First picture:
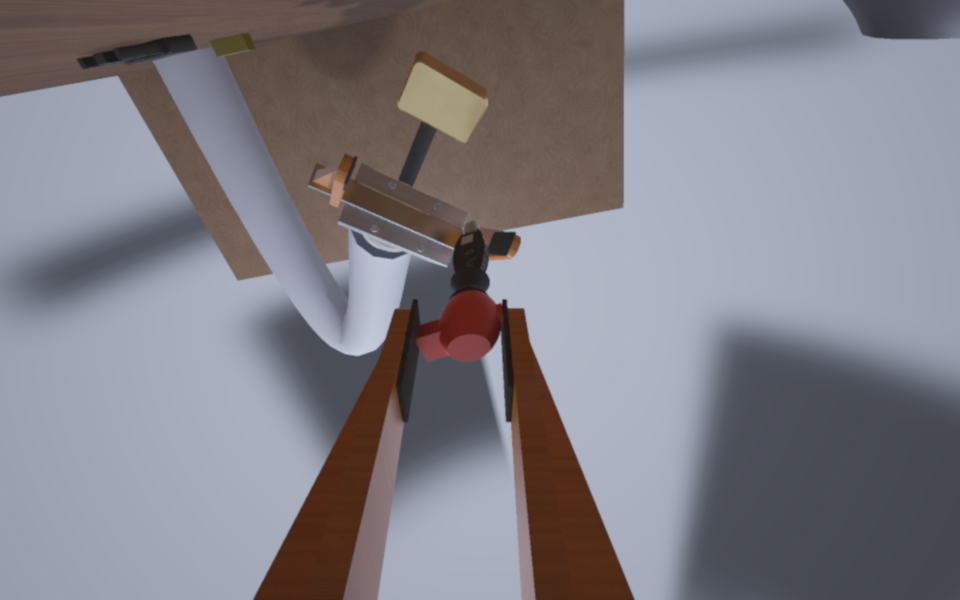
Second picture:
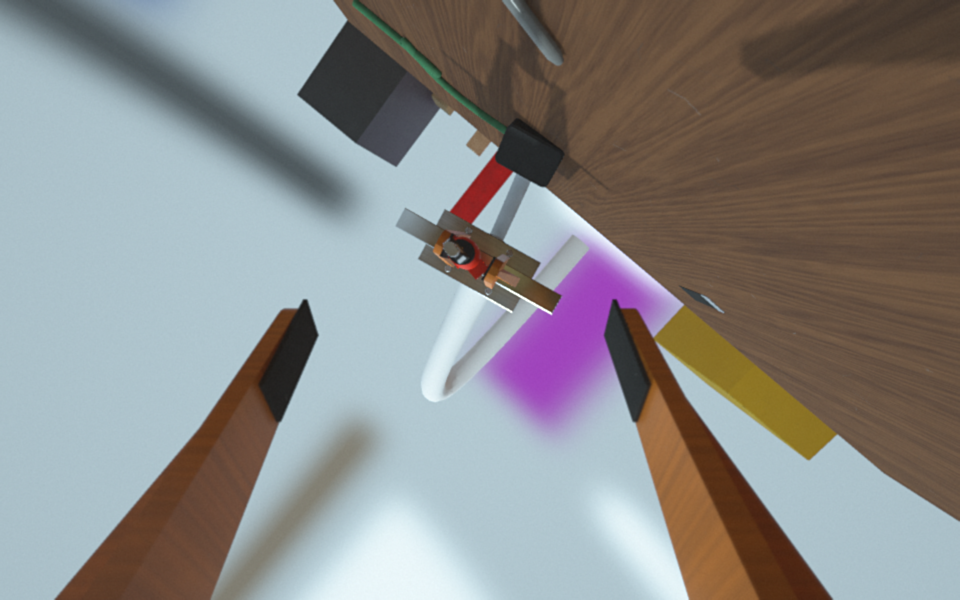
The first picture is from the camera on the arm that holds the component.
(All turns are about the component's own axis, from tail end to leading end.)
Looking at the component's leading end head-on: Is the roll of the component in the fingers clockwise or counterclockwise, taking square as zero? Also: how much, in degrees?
21° clockwise
